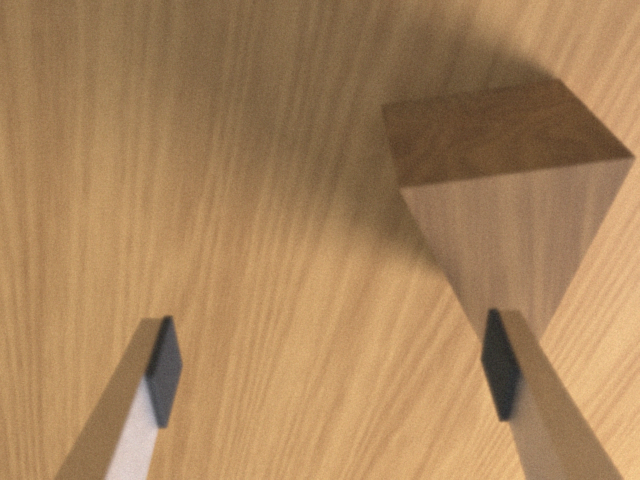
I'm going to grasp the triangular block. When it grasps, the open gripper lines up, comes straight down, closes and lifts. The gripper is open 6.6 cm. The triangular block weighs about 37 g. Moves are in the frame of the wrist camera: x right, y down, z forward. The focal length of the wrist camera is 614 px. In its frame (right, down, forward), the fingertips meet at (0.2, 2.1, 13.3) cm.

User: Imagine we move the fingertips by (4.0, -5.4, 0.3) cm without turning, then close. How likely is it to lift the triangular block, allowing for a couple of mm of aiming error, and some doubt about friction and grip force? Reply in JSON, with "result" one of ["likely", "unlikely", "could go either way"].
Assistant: {"result": "could go either way"}

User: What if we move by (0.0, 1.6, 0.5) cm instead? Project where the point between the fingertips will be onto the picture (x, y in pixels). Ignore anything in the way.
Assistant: (330, 403)

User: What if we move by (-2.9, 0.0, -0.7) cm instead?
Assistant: (189, 342)

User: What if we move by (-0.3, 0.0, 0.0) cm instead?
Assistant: (315, 336)

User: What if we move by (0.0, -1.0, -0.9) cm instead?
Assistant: (331, 295)

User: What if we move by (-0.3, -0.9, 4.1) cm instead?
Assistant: (316, 281)

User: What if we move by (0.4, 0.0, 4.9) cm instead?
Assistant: (340, 310)
